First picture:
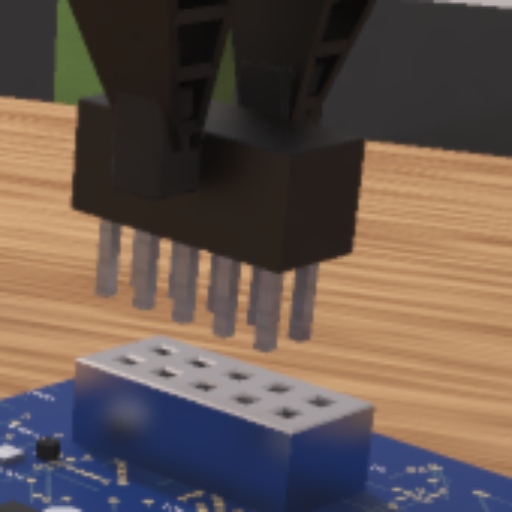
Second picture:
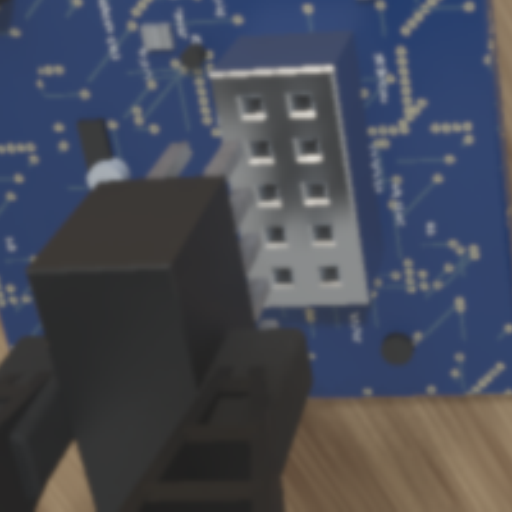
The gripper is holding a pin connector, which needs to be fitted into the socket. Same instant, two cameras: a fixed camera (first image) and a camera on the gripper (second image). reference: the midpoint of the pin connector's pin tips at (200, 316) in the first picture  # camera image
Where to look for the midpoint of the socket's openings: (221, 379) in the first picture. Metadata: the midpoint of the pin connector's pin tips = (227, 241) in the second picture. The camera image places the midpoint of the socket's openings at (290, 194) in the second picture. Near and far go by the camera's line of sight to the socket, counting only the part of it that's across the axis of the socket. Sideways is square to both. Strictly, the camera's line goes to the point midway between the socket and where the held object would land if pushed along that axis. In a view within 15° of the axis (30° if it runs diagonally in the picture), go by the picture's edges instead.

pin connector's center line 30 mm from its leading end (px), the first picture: (218, 121)
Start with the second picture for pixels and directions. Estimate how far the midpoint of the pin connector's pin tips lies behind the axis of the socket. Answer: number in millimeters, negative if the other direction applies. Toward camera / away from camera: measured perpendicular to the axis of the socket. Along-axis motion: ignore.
+3
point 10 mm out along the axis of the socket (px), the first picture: (226, 318)
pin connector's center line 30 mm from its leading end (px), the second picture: (136, 408)
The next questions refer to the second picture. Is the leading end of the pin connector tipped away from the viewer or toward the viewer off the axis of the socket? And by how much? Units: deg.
toward, 1°
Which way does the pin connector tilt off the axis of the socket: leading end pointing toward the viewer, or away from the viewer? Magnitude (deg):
toward, 1°
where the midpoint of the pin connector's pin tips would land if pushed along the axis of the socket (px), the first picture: (194, 388)
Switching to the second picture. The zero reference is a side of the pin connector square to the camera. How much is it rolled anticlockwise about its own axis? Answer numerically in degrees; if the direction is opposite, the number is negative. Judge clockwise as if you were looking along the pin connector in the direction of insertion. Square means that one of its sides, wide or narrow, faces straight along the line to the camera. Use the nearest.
+34
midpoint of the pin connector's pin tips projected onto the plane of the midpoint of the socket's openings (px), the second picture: (253, 195)
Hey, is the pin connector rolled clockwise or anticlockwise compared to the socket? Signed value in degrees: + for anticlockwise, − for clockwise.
0
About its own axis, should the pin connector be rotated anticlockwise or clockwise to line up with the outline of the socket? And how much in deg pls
0°
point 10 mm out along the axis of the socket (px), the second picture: (271, 232)
